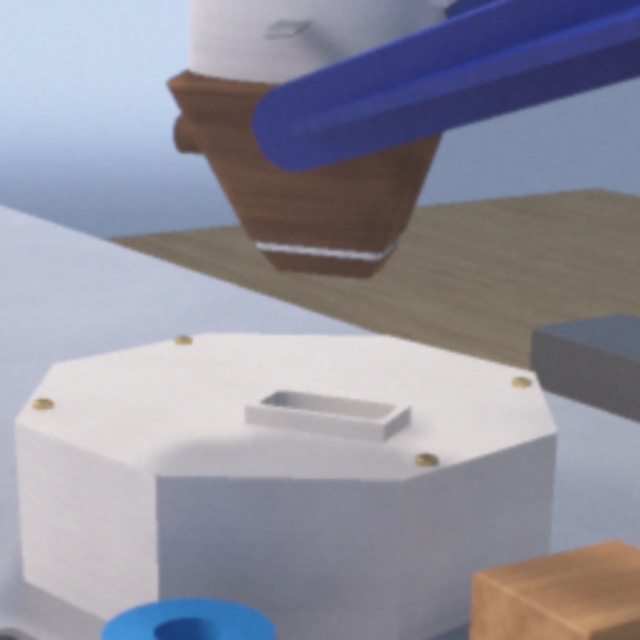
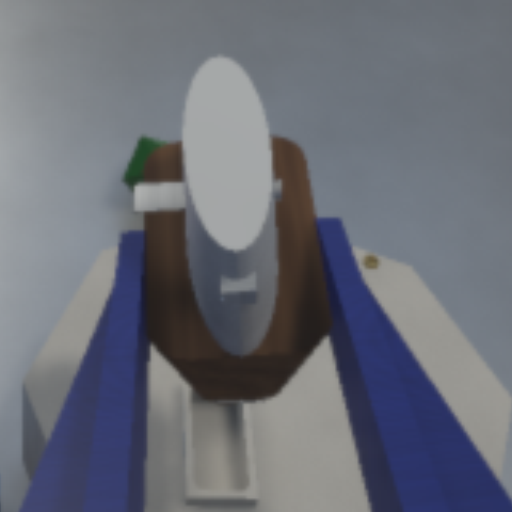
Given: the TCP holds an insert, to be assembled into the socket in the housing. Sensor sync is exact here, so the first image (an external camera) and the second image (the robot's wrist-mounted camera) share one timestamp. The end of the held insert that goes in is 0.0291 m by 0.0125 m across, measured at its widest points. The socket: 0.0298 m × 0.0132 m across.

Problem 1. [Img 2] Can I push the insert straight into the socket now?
Not yet. Swing the insert's rear end 10° to the right and 3° further from the camera, pivoting on its bottom. Then push it straight in.

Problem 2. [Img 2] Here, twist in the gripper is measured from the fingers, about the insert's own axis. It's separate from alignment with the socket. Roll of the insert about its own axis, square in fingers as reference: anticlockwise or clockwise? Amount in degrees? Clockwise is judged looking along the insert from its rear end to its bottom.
0°
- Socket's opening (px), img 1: (328, 404)
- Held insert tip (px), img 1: (329, 266)
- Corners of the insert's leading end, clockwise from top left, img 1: (272, 270), (291, 254), (386, 263), (369, 279)
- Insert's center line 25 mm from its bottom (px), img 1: (322, 151)
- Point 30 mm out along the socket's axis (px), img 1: (330, 269)
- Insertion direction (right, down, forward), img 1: [-0.02, 0.93, 0.38]
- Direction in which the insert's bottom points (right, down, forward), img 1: [0.06, 0.85, 0.52]
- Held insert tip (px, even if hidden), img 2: (236, 360)
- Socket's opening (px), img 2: (218, 435)
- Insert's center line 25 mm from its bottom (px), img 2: (233, 288)
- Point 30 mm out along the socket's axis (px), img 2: (237, 362)
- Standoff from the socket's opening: 0.0306 m
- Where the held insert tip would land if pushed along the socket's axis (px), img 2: (217, 434)
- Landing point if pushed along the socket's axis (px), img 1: (327, 404)

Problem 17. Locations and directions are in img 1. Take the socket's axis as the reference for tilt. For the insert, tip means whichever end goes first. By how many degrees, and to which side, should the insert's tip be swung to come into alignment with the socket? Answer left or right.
4 degrees, left

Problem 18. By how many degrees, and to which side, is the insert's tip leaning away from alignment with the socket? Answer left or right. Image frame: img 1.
4 degrees, right
